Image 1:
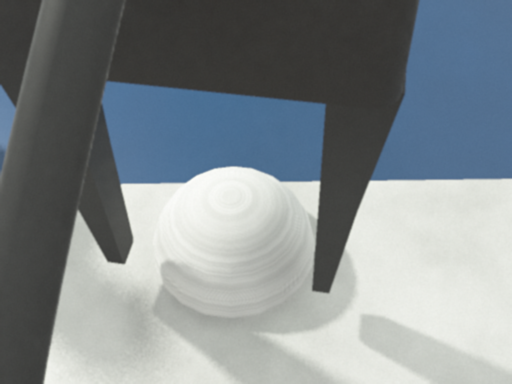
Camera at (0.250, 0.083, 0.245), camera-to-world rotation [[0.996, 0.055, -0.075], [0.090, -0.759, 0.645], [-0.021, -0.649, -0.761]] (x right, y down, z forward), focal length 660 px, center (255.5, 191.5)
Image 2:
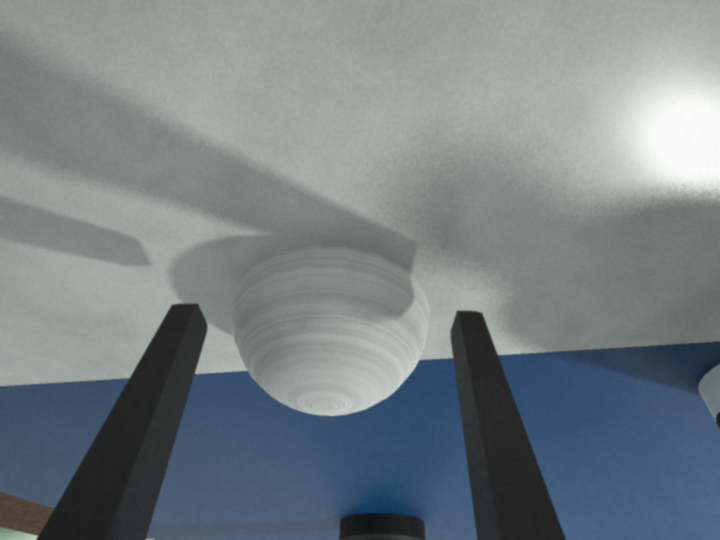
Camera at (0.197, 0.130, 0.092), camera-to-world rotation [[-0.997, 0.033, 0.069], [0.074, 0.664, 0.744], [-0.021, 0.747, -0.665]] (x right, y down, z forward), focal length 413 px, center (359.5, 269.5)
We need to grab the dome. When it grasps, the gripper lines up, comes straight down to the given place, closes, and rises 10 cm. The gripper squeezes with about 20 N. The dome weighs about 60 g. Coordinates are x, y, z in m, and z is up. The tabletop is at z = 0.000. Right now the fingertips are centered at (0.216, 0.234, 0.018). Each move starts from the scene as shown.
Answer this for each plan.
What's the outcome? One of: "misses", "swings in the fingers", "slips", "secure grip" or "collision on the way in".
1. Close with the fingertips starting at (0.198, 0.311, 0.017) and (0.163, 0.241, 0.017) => misses
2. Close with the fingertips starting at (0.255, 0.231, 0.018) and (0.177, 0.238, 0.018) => slips
